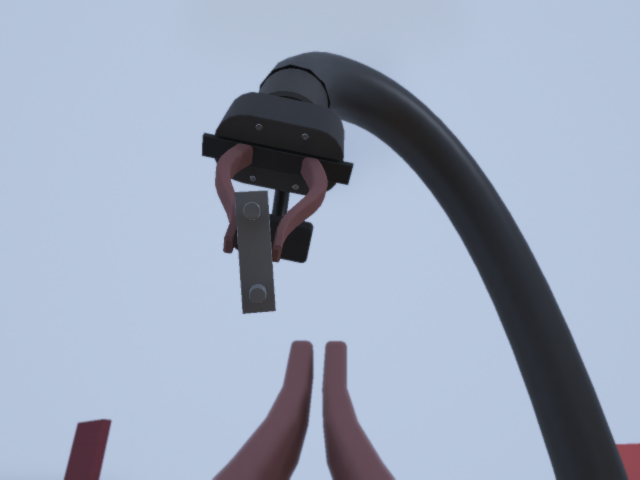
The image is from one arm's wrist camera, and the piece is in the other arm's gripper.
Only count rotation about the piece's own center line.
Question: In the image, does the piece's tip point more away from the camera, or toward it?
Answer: Toward
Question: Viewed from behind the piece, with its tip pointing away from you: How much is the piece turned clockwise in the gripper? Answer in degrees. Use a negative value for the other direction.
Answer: 15
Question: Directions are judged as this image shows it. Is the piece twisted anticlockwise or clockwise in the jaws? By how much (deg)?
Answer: 15° anticlockwise
